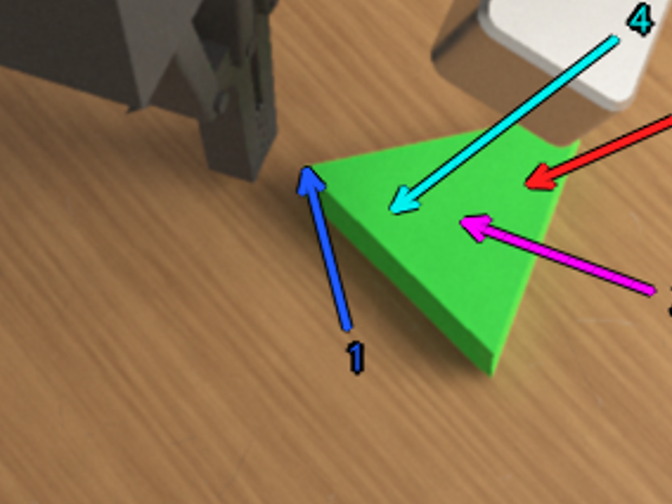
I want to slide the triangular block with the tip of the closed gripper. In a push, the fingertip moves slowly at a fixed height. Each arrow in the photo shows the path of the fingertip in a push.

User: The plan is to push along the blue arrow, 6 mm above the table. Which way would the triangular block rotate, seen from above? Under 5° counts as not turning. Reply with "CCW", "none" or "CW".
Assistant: CW
